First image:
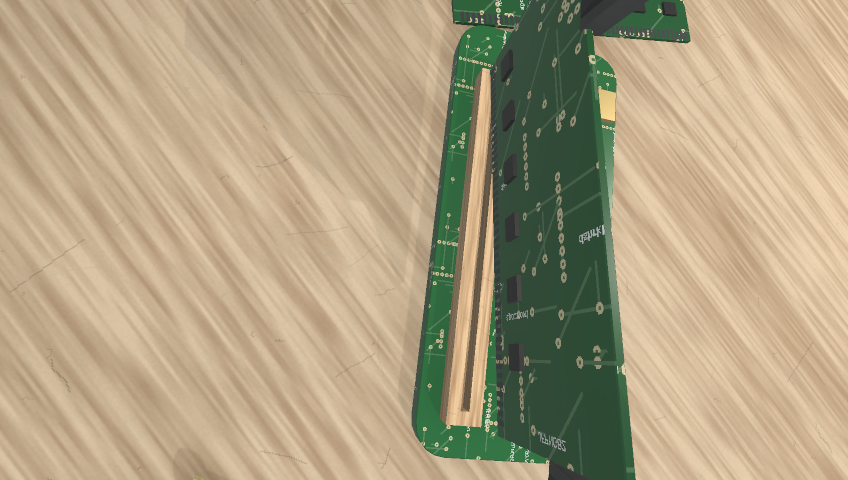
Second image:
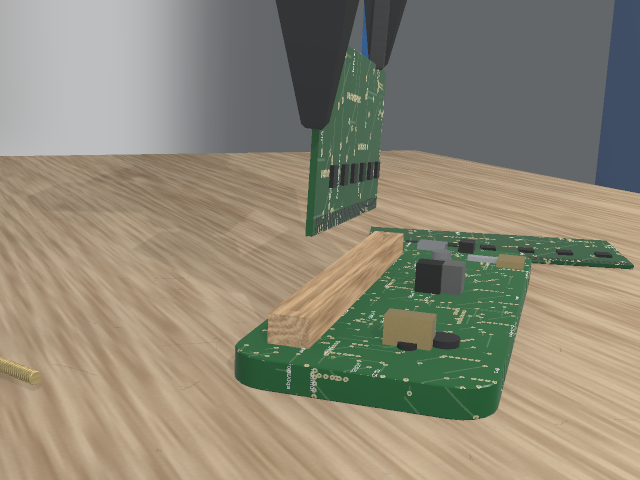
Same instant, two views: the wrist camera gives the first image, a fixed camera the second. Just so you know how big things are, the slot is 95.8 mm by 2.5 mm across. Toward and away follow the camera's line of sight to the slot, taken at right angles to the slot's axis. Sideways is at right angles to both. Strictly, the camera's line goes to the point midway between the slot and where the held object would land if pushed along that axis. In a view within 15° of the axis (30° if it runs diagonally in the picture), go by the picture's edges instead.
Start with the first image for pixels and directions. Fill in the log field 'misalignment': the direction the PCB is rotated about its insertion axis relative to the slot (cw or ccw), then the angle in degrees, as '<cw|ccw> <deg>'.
ccw 4
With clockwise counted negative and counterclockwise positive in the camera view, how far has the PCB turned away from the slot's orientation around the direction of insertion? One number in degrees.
+4°
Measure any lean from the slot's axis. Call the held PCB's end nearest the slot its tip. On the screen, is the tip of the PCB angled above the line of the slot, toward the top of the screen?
No
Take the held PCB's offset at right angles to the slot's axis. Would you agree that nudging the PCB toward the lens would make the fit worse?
Yes
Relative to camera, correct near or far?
Far
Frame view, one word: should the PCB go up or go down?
up
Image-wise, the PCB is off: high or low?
Low
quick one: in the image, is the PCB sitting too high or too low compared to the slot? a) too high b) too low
b
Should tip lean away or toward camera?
away
